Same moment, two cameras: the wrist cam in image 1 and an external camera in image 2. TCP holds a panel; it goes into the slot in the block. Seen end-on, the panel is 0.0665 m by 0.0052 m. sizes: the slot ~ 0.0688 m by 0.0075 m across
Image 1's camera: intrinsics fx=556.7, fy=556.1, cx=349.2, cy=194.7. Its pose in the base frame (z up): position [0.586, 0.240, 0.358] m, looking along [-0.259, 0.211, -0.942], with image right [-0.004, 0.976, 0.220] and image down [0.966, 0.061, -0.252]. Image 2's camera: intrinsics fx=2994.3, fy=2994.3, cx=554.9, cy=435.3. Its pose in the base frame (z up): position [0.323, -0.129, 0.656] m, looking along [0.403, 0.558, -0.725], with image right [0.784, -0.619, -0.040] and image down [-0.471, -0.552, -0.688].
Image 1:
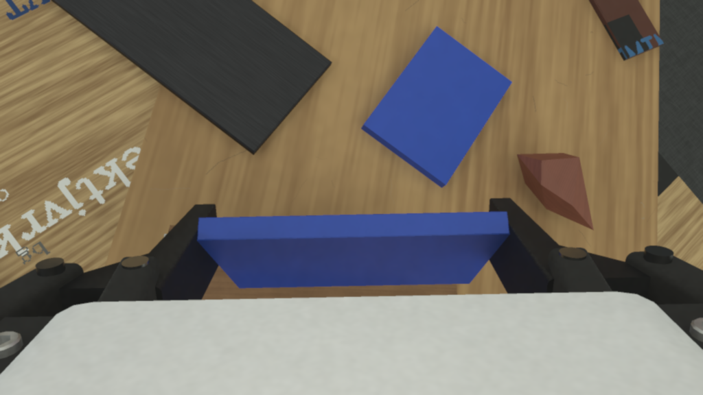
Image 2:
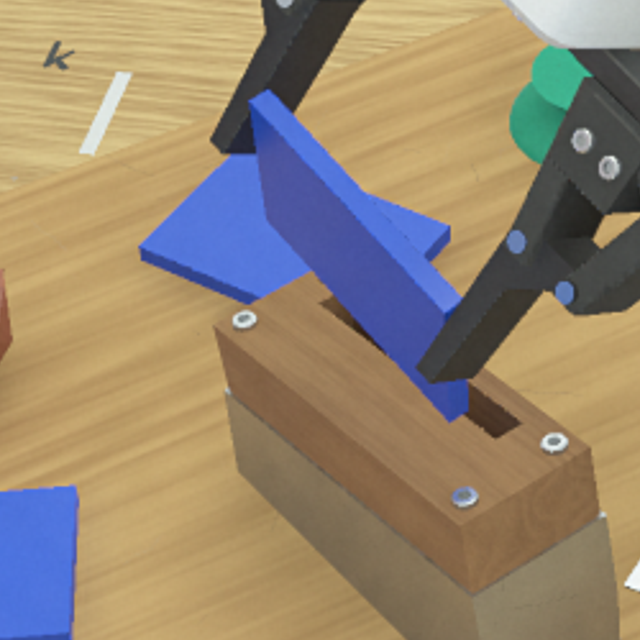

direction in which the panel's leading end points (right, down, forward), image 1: [0.01, 0.38, 0.93]
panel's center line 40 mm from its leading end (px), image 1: [353, 234]
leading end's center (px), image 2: [365, 313]
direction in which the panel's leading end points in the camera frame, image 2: [-0.01, 0.48, 0.88]
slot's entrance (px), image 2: [417, 360]
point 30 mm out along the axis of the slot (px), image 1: [367, 312]
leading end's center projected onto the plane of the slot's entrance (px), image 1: [332, 283]
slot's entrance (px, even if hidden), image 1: [332, 317]
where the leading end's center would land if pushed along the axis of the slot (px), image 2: [379, 382]
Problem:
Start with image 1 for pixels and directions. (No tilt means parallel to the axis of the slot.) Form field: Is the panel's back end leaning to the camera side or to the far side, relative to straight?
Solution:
The back end leans 18.7° to the camera side.
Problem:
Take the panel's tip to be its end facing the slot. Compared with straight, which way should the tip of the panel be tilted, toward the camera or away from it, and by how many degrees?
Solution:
Toward the camera, 18.7°
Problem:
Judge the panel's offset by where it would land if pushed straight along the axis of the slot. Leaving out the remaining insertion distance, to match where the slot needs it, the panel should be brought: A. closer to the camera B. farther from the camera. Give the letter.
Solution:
A
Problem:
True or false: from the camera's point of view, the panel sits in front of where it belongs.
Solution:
False
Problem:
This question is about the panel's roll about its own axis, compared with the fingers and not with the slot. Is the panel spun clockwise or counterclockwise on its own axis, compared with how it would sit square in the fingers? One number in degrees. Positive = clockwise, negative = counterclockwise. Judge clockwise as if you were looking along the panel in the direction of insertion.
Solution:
0.0
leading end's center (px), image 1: [354, 277]
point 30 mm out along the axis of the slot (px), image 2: [396, 255]
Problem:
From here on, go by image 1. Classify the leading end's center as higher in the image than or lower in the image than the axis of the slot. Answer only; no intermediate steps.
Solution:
higher
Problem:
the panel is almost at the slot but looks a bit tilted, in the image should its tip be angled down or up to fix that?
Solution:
its tip should be angled up.
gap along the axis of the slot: 20 mm
